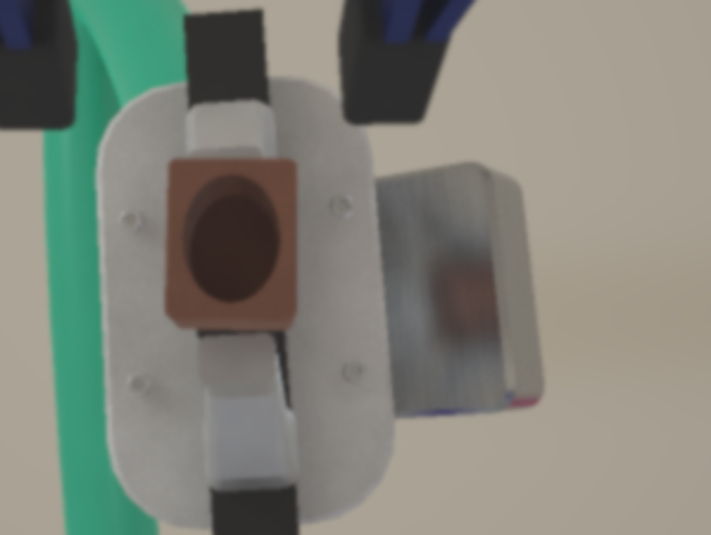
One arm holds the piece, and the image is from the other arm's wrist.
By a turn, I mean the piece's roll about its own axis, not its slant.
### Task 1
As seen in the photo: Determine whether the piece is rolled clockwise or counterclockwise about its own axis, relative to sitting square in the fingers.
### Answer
clockwise
